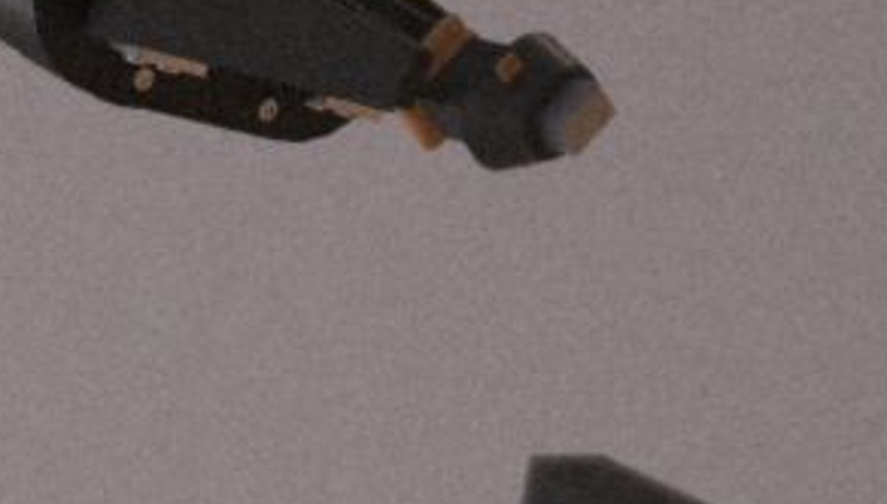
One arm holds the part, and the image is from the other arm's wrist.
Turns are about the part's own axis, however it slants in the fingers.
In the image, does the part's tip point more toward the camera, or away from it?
Toward

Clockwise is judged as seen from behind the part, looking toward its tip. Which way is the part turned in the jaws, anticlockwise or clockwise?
Anticlockwise

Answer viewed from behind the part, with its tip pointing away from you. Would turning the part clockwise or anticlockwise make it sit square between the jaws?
Clockwise
